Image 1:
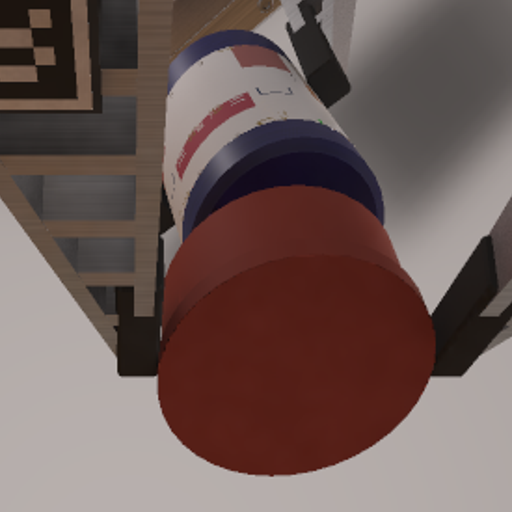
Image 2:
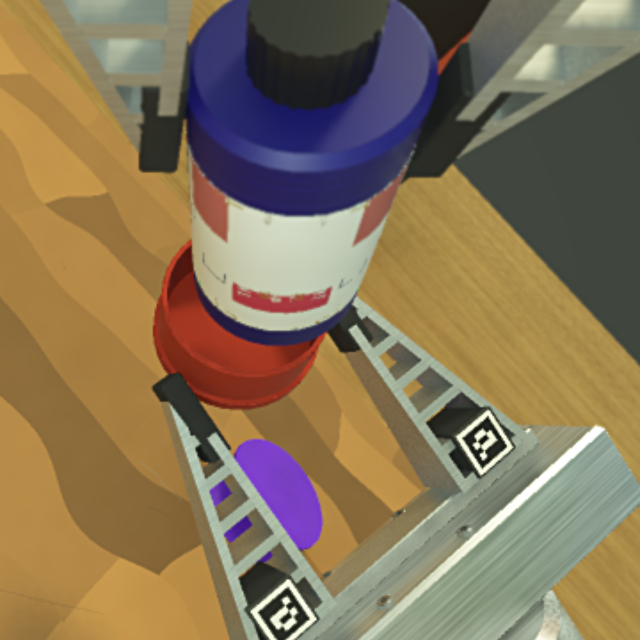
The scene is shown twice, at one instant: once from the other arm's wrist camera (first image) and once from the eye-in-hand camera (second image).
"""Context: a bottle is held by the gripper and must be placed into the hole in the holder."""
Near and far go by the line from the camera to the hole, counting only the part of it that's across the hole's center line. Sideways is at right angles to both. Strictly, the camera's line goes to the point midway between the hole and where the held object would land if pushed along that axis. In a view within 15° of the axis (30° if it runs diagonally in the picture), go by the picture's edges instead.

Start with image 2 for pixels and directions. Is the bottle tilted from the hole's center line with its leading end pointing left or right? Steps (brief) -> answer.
Leading end at (274,274)
50 mm back along its center line: (292,161)
If it were straight, that would be at (321,161)
The difference has a component of 26.8 px left
At about 4.9 px/mm, that's 26.8 / 4.9 = 5.5 mm
Its back end leans asin(5.5 / 50) = 6° that way, so its leading end points right
Final answer: right
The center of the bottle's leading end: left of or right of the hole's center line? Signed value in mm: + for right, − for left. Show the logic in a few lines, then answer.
Leading end at (274,274), hole at (247,296)
Gap along the axis ≈ 14.3 mm
Pushed straight in, it lands at (265,298)
Its miss has a component of 17.5 px right
Scale that way ≈ 3.52 px/mm
Offset = 17.5 / 3.52 = 5.0 mm
Final answer: 5.0
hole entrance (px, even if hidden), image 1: (276,300)
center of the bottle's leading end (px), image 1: (287,247)
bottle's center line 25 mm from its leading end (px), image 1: (263,198)
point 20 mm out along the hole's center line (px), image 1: (265,248)
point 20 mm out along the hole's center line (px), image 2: (259,262)
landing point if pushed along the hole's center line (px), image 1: (296,285)
